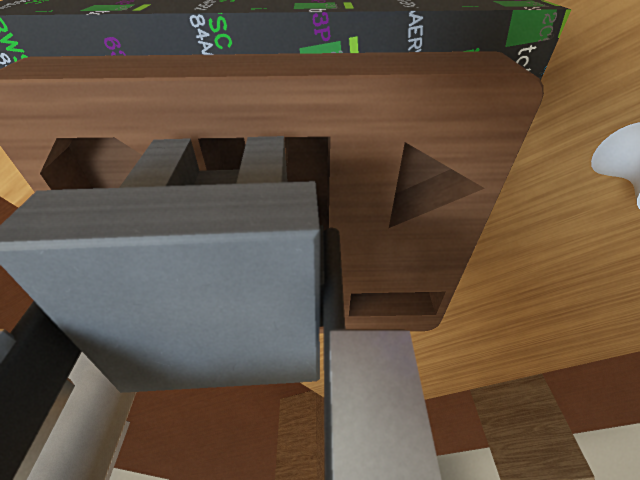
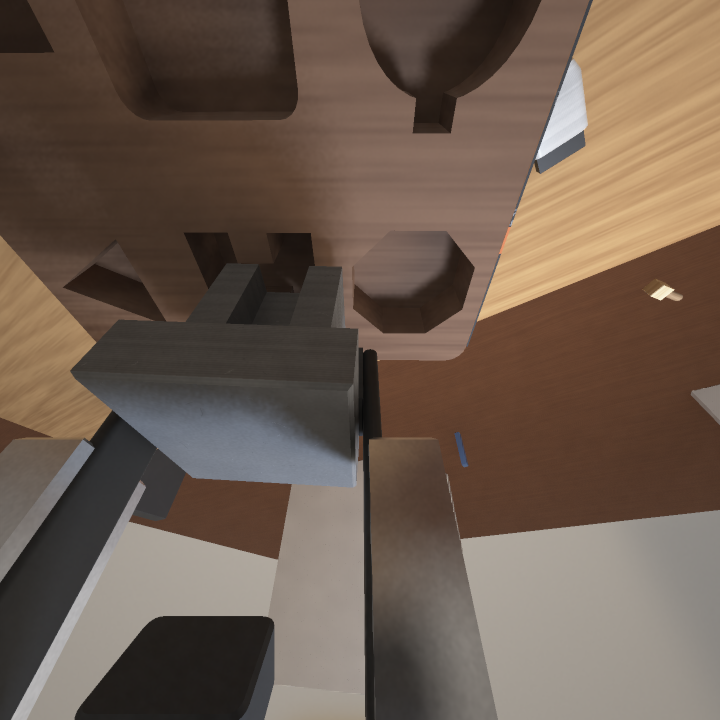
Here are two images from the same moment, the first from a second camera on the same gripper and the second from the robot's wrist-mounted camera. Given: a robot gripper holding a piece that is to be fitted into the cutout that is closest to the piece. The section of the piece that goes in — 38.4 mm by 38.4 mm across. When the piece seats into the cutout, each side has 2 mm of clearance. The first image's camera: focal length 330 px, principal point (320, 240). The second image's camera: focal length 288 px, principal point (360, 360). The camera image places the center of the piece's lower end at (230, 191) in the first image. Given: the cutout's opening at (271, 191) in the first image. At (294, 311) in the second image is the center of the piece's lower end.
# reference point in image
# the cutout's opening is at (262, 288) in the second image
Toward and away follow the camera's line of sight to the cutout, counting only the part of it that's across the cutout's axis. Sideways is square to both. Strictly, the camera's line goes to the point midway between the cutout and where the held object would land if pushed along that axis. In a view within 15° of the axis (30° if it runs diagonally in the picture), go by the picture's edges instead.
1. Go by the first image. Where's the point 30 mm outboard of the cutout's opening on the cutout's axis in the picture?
(262, 251)
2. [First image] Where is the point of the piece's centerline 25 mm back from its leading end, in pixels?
(218, 241)
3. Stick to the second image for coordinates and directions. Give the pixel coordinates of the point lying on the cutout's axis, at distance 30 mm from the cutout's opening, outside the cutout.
(238, 341)
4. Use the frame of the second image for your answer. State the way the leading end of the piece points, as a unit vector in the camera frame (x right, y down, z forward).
[0.06, -0.74, 0.67]
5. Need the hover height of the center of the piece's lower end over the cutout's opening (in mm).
7.1
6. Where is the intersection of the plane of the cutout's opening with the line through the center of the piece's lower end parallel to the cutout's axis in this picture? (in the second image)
(297, 300)
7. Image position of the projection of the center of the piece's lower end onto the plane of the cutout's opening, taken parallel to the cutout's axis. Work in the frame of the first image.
(234, 180)
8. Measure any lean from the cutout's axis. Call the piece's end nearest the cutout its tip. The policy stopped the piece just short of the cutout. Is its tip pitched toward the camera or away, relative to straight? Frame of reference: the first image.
Its tip is pitched away from the camera.
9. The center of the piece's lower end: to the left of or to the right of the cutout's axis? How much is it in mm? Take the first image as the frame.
13.4 mm left
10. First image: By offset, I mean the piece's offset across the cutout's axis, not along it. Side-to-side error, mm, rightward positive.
-13.4 mm
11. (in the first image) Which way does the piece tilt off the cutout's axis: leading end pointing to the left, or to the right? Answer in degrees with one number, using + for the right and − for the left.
-1
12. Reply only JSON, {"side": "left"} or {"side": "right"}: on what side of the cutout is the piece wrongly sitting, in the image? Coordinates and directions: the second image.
{"side": "right"}
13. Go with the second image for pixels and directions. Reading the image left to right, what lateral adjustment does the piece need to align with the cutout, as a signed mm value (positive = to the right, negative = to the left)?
-13.4 mm
